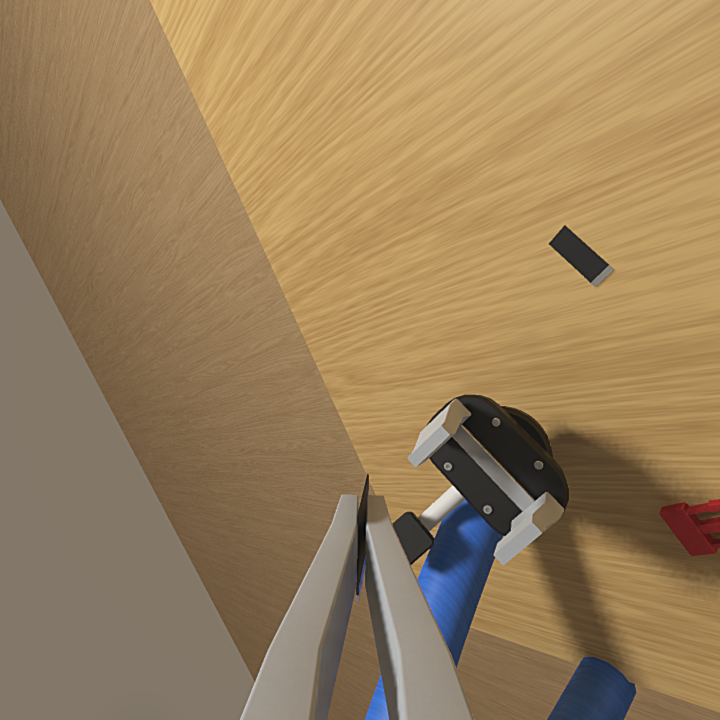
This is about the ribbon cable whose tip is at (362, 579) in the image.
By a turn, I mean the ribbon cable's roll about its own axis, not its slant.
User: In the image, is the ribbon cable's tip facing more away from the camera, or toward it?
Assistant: away

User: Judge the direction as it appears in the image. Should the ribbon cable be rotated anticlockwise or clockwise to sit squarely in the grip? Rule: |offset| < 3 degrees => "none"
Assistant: anticlockwise

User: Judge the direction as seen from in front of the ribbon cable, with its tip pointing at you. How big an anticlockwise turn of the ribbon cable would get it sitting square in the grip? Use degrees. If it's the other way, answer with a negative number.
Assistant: -10
